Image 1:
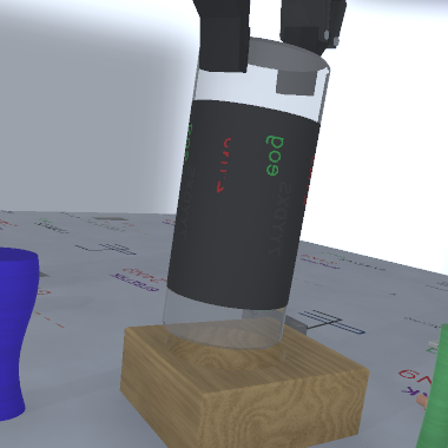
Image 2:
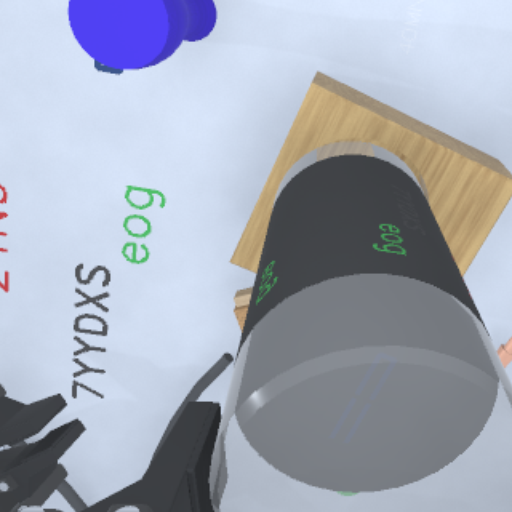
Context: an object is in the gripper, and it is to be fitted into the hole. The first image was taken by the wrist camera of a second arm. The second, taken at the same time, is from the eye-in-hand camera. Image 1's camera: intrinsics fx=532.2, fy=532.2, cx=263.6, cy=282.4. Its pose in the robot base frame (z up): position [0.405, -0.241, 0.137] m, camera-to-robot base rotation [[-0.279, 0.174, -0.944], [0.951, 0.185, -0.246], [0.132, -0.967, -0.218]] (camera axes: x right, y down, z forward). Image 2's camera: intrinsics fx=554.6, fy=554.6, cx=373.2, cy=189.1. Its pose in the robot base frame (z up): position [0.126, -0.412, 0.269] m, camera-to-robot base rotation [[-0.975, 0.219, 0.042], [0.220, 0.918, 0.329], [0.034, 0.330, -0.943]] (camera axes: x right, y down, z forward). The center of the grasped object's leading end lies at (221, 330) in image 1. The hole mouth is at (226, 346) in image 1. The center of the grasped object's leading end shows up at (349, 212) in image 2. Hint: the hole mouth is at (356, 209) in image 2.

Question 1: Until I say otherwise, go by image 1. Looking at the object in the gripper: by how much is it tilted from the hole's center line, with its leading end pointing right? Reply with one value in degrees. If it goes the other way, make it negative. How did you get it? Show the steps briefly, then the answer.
Leading end at (221, 330)
50 mm back along its center line: (236, 238)
If it were straight, that would be at (232, 238)
The difference has a component of 3.7 px right
At about 1.95 px/mm, that's 3.7 / 1.95 = 1.9 mm
Its rear end leans asin(1.9 / 50) = 2° that way, so its leading end points left
So: -2
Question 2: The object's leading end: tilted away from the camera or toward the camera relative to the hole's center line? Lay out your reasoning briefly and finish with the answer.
If it were straight, the object would be seen about 72° from end-on
It's seen about 73° from end-on
Its rear end leans 73 - 72 = 1° away from the camera, so its leading end points toward the camera
So: Toward
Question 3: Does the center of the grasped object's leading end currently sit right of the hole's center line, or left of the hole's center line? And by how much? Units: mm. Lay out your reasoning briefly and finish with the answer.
Leading end at (221, 330), hole at (226, 346)
Gap along the axis ≈ 9.0 mm
Pushed straight in, it lands at (219, 346)
Its miss has a component of 6.3 px left
Scale that way ≈ 1.86 px/mm
Offset = 6.3 / 1.86 = 3.4 mm
So: Left, 3.4 mm
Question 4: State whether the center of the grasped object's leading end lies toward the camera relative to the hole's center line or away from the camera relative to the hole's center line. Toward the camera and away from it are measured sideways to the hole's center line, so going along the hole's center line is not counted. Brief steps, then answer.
Image 1: leading end at (221, 330), hole at (226, 346)
Image 2: leading end at (349, 212), hole at (356, 209)
Let g be the gap along the axis, d the offset away from image 1's camera, and s the offset to the right in image 1
s ≈ -3.4 mm
In image 1 it looks 8.0 mm out along the axis: 0.94 g + 0.34 d = 8.0
In image 2 it looks -2.8 mm across the axis (right is positive): 0.86 d + 0.51 s = -2.8
Solving: g = 9.0 mm, d = -1.2 mm
So: Toward
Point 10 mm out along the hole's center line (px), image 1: (228, 328)
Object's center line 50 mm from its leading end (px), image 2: (355, 267)
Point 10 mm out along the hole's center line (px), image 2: (356, 217)
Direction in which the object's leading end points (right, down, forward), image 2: [-0.08, -0.35, 0.94]
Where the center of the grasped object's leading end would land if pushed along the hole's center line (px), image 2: (349, 204)
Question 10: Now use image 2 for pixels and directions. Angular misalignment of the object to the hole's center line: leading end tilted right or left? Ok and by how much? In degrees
Left, 3°
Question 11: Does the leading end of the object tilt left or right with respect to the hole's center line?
Left
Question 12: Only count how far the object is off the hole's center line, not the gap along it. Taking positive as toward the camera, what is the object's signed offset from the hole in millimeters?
+2.2 mm
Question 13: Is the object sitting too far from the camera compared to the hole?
No
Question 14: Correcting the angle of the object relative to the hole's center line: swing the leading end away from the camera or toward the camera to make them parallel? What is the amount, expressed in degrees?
Away, 1°
